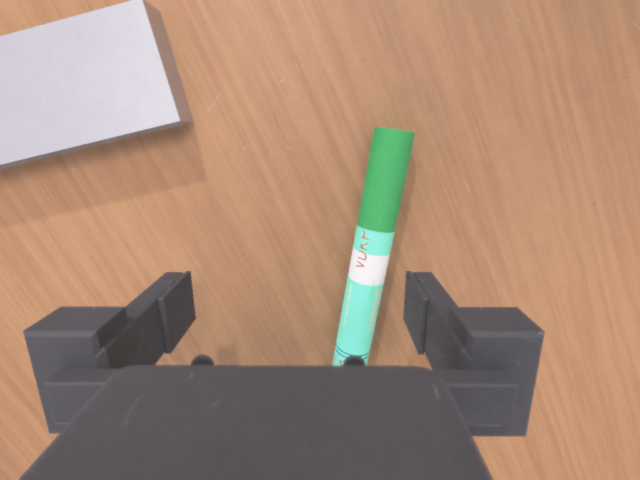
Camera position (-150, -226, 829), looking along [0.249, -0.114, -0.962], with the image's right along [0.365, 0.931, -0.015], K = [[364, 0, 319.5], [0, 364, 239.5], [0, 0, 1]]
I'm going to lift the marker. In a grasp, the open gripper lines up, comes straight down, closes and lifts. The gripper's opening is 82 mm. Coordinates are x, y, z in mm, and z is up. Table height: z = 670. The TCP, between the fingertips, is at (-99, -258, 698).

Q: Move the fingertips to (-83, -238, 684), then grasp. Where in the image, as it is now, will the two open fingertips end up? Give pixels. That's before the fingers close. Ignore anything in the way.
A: (263, 296) and (453, 296)

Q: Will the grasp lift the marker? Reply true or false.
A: false

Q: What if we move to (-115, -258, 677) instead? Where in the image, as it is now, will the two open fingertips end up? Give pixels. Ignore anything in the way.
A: (193, 242) and (382, 241)

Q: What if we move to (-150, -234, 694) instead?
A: (192, 148) and (420, 146)

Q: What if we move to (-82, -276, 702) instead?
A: (169, 350) and (374, 350)

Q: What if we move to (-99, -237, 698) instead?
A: (240, 277) and (455, 277)

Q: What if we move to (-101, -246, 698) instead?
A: (216, 279) and (430, 279)

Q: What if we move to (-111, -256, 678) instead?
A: (201, 250) and (390, 250)
